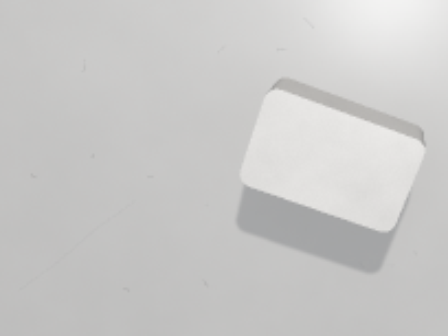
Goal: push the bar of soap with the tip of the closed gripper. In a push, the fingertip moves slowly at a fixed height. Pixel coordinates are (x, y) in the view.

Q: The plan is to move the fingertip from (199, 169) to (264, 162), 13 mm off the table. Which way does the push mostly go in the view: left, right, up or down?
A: right

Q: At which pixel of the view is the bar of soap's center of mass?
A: (334, 154)

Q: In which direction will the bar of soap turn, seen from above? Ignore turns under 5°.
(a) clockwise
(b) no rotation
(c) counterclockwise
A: b
